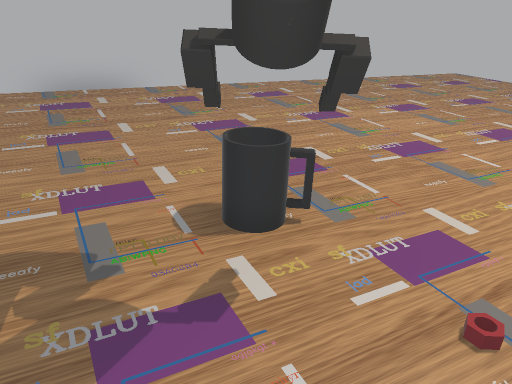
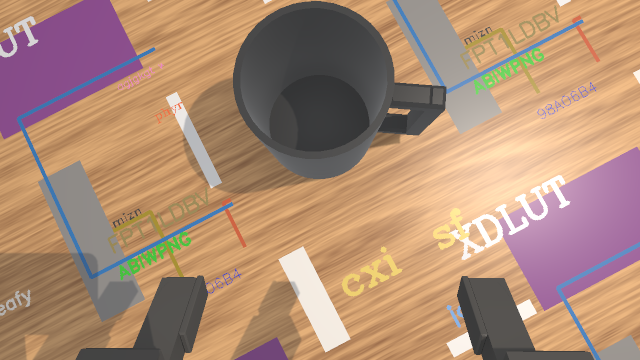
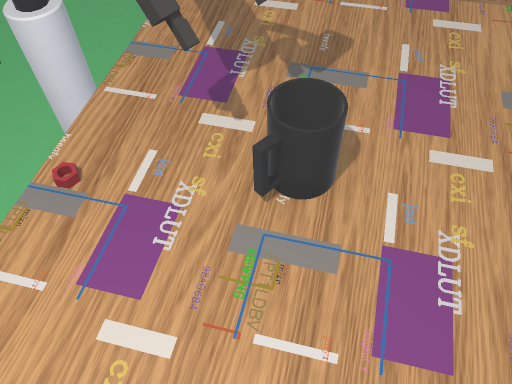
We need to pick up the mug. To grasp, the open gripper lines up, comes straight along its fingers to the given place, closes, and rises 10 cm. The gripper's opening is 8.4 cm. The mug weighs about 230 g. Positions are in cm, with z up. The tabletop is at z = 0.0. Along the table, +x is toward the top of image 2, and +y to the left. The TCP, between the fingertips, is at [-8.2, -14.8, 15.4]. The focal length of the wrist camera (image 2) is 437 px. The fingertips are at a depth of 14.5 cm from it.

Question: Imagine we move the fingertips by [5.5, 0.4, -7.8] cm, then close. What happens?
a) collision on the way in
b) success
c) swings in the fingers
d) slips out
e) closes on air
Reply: d

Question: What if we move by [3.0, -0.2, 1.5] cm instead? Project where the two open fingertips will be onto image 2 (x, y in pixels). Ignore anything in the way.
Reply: [200, 191] and [477, 191]

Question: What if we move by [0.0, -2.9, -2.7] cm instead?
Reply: [297, 274] and [513, 275]

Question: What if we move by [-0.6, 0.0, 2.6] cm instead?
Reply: [178, 320] and [487, 322]

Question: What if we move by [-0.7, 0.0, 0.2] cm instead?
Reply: [205, 306] and [462, 307]

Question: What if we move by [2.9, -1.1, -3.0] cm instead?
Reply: [255, 202] and [463, 201]

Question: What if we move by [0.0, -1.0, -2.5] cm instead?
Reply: [248, 275] and [465, 275]

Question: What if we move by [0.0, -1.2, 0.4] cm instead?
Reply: [238, 286] and [499, 287]

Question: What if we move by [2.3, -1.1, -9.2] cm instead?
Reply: [275, 217] and [429, 217]
